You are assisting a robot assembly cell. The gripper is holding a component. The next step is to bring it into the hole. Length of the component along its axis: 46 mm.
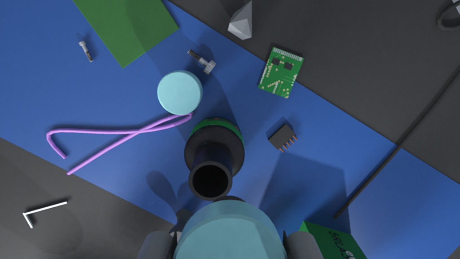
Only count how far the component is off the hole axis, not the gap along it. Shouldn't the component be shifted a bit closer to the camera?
No
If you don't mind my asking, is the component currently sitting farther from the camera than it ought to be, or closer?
closer
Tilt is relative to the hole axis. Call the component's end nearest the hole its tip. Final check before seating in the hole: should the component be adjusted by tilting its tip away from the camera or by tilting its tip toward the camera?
It should be adjusted by tilting its tip 13° toward the camera.
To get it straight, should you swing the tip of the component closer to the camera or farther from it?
closer
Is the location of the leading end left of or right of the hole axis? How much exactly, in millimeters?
13.4 mm right
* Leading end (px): (228, 219)
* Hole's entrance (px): (210, 181)
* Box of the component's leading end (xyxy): [204, 195, 253, 243]
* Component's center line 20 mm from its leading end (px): (229, 237)
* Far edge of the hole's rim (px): (209, 197)
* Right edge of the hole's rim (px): (228, 183)
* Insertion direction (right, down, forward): [0.00, -0.27, 0.96]
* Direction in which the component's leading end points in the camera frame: [-0.01, -0.06, 1.00]
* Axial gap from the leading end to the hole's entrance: 75.7 mm
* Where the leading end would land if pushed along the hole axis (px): (229, 161)
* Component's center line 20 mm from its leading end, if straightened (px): (228, 247)
